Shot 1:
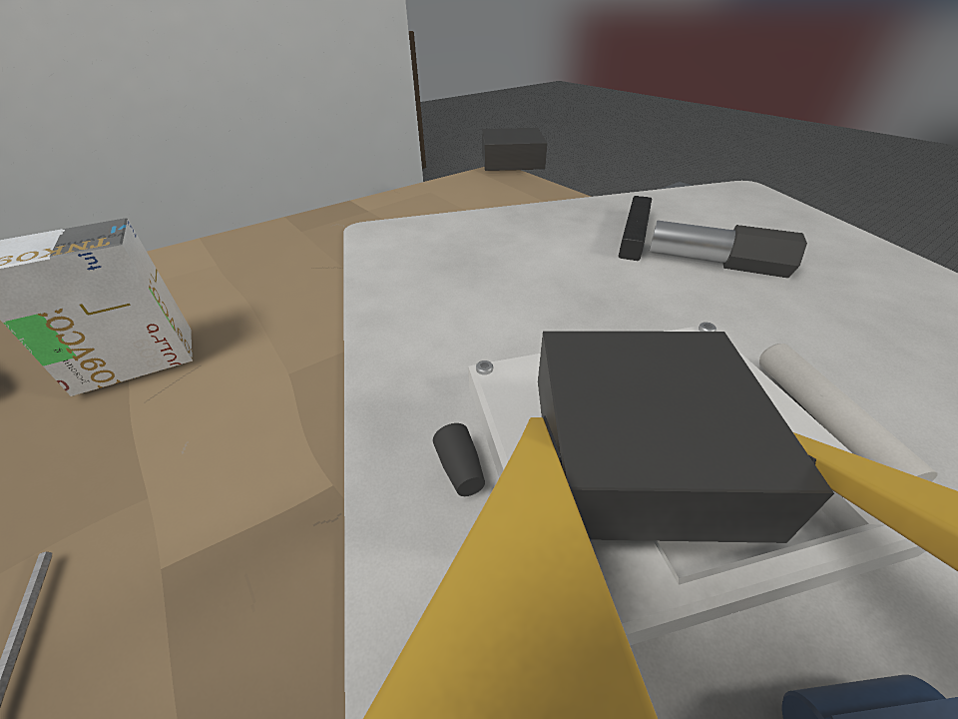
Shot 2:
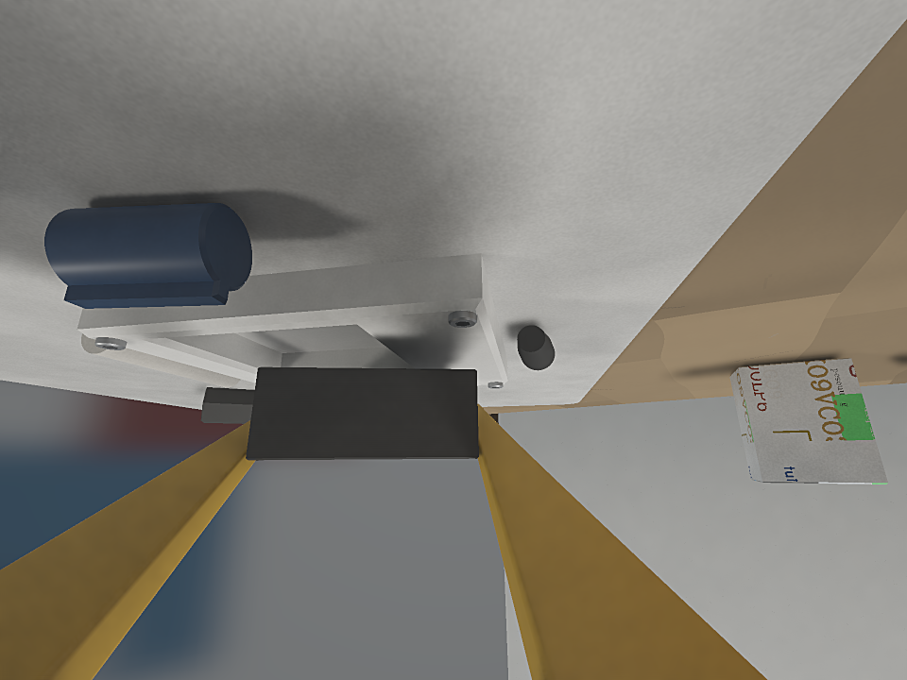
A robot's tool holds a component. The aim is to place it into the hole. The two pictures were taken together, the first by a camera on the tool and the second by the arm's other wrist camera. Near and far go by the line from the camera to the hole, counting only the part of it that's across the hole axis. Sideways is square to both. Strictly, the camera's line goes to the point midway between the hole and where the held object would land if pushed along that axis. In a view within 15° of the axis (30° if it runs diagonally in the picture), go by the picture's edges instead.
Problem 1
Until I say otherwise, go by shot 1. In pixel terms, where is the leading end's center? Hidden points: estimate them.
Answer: (639, 449)

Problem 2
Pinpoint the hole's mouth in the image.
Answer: (709, 456)

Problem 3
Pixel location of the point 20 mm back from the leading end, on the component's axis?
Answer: (657, 403)

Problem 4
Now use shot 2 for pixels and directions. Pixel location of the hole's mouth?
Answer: (307, 360)

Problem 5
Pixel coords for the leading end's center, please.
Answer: (379, 386)

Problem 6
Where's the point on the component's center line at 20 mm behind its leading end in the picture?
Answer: (377, 449)

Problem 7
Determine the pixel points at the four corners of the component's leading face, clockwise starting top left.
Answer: (257, 366), (476, 368), (457, 399), (313, 398)

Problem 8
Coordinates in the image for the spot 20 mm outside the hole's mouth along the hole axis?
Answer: (301, 419)

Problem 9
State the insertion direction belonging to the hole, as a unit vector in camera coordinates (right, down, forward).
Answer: [-0.01, -0.96, 0.28]

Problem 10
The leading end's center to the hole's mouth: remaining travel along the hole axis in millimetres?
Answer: 10 mm

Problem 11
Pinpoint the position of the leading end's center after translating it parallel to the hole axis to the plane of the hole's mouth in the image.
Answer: (381, 357)

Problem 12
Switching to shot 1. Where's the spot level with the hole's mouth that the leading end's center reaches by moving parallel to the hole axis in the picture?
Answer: (632, 468)

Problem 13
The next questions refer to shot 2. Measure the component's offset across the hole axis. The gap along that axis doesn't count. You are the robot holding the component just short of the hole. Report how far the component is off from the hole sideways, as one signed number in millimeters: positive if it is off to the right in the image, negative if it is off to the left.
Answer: +24 mm

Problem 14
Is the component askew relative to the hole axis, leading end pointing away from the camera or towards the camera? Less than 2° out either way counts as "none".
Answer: none

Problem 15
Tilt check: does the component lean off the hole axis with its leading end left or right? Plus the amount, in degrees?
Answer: 0°

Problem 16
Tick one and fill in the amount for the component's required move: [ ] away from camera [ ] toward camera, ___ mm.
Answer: Away from camera, 10 mm

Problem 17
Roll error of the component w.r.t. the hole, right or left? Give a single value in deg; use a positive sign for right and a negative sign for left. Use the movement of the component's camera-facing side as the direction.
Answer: 15

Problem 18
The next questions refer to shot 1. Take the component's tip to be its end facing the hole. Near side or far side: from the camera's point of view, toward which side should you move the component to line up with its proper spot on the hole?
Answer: Far side
